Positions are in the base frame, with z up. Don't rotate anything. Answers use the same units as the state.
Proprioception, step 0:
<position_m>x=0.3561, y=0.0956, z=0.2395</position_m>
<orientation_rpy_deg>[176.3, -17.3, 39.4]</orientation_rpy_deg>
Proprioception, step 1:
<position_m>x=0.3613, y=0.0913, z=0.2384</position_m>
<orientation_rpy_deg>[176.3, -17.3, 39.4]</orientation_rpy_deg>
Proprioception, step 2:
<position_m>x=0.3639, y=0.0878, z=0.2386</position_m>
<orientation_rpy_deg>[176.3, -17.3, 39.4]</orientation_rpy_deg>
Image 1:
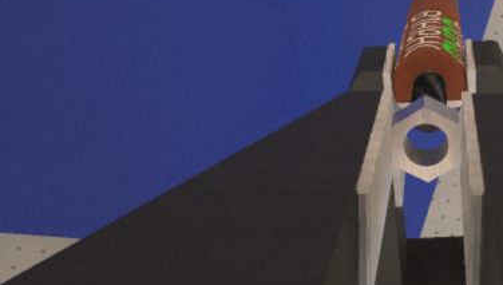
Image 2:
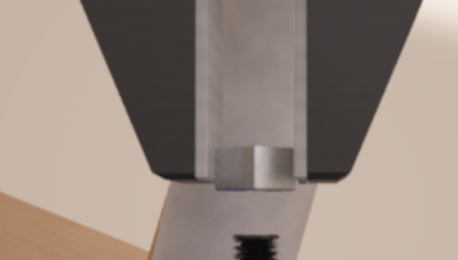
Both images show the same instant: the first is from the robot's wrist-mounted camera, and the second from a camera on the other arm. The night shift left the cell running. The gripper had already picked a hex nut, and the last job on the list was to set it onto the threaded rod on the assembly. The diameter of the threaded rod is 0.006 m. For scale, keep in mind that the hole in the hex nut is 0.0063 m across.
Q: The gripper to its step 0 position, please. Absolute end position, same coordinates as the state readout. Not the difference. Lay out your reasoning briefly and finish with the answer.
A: Now at x=0.3639, y=0.0878, z=0.2386
Move by x=-0.0078, y=0.0078, z=0.0009
x: 0.3639 - 0.0078 = 0.3561
y: 0.0878 + 0.0078 = 0.0956
z: 0.2386 + 0.0009 = 0.2395
=> x=0.3561, y=0.0956, z=0.2395
